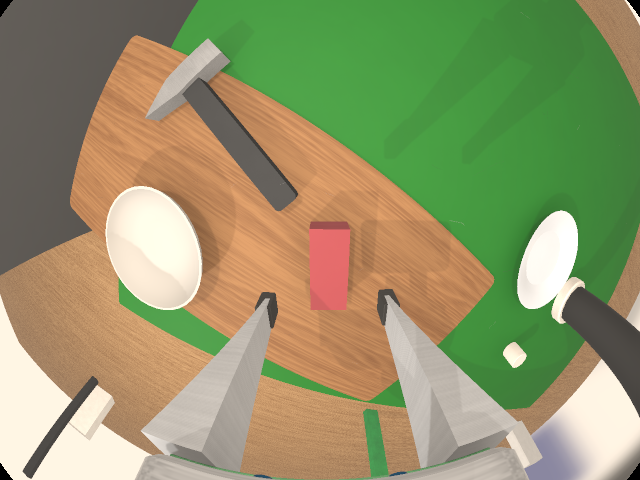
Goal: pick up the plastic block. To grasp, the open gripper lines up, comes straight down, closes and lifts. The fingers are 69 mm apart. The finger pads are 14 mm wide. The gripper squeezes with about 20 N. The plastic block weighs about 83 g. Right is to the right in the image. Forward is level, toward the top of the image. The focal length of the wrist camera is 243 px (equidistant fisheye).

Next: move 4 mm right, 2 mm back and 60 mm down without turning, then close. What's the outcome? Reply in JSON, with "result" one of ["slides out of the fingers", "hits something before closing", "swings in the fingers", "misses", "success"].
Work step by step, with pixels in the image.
Open fingertips: (293, 269) and (368, 267)
Their height above the table: 37 mm
Way in: clear.
Between the pads: nothing. They close 7 mm short of it.
Answer: {"result": "misses"}

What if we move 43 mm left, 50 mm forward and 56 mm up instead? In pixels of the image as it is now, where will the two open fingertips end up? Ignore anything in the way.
(159, 266) and (308, 266)

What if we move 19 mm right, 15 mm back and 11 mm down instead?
(305, 311) and (395, 307)
